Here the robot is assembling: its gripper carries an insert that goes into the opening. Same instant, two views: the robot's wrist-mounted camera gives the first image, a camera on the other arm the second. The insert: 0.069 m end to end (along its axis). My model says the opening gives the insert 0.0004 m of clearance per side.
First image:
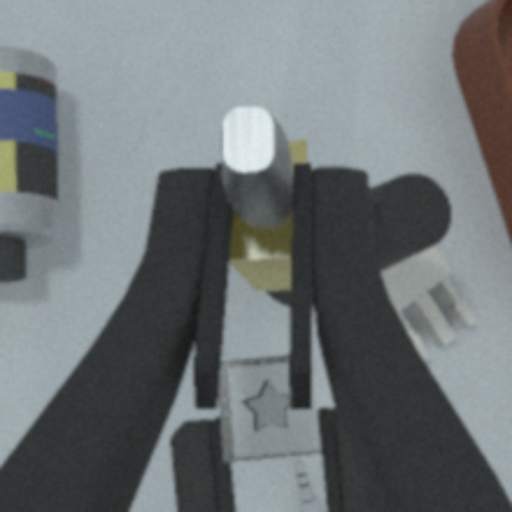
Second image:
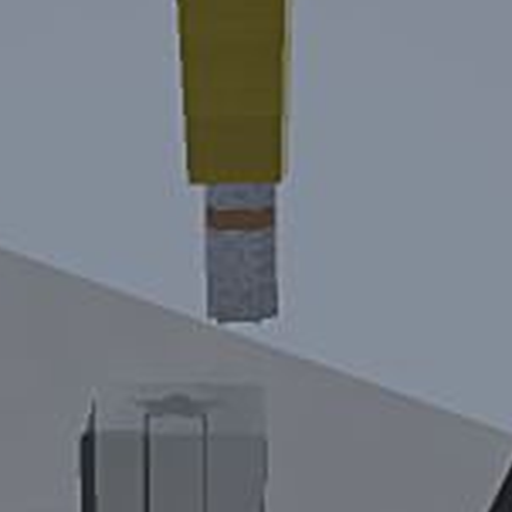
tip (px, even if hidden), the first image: [288, 267]
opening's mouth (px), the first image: [267, 407]
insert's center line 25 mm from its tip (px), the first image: [277, 230]
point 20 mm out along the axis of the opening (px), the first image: [261, 405]
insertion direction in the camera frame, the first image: [0.03, 0.20, 0.98]
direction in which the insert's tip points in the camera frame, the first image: [0.07, 0.28, 0.96]
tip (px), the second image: [241, 319]
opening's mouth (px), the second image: [176, 406]
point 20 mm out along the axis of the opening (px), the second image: [177, 163]
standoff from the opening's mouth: 2.5 mm
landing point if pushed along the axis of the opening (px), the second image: [240, 345]
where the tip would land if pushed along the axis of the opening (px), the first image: [288, 268]
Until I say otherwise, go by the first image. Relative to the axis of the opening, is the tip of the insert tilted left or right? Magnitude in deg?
right, 2°
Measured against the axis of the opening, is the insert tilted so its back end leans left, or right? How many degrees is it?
left, 2°
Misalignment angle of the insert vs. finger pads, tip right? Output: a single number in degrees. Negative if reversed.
3
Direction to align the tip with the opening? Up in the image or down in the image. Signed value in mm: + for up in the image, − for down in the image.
-20.9
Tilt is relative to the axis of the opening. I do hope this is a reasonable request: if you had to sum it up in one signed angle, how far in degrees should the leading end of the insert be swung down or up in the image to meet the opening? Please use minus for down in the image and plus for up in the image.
+5°
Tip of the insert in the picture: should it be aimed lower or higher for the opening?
higher
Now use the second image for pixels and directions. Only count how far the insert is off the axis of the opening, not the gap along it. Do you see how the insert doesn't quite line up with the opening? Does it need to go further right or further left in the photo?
It needs to go further left.
